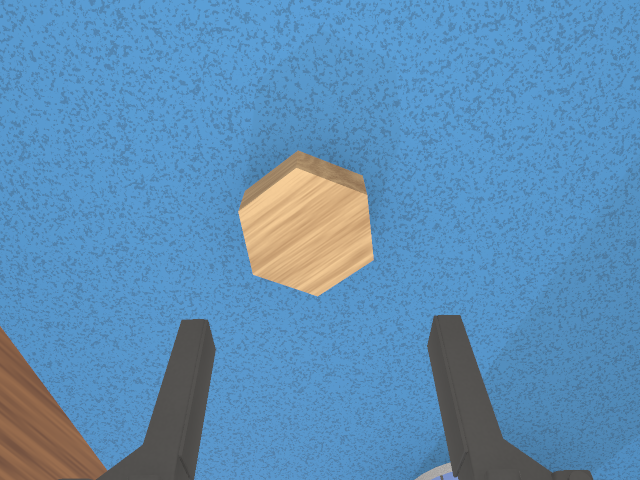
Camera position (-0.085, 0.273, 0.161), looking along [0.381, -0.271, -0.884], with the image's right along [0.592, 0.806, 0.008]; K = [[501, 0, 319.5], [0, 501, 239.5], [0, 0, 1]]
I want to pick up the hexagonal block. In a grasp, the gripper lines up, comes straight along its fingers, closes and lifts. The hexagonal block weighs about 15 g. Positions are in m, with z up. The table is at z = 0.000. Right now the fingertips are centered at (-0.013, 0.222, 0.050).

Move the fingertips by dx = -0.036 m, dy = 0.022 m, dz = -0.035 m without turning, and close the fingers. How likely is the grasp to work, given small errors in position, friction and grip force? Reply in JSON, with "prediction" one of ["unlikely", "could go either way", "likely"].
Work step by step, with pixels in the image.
Open fingertips: (209, 151) and (410, 147)
Their height above the table: 0.015 m
Way in: clear.
The fingers overlap it by 0.004 m from their tips.
They only catch its edge, so the first finger pushes it aside.
Answer: {"prediction": "unlikely"}

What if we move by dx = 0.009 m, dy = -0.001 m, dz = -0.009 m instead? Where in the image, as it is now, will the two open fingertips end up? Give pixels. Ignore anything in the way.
(234, 335) and (435, 332)

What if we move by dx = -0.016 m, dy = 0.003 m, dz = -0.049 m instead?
(213, 212) and (385, 209)
